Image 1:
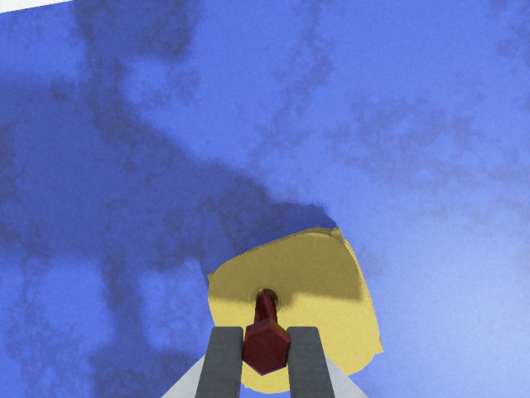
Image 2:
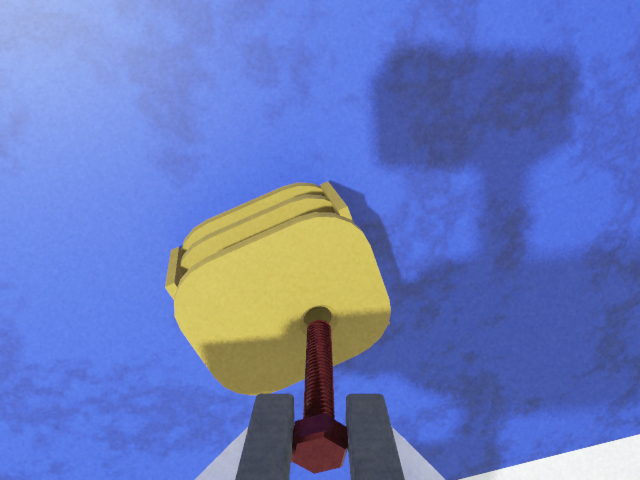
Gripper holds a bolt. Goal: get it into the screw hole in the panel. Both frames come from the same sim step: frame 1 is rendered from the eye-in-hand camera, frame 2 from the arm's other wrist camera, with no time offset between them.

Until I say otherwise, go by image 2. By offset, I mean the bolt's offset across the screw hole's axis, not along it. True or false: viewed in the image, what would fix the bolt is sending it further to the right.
True
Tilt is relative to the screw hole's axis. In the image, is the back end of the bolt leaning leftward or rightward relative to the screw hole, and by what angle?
Leftward, 12.6°
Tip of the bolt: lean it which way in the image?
Left
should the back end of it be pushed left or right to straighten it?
right
